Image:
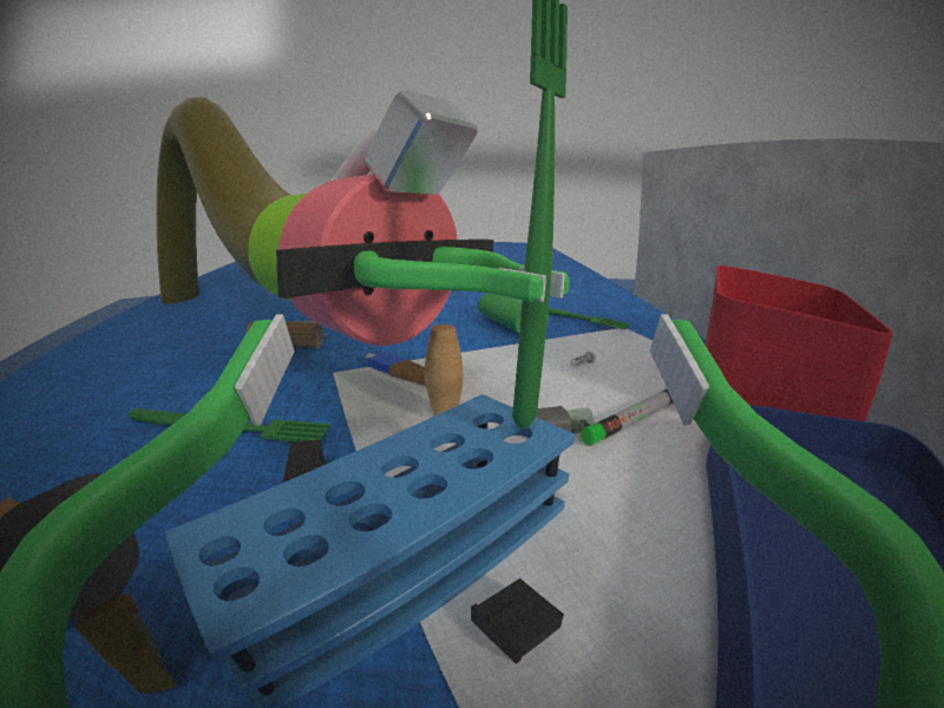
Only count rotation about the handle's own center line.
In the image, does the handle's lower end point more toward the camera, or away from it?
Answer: away
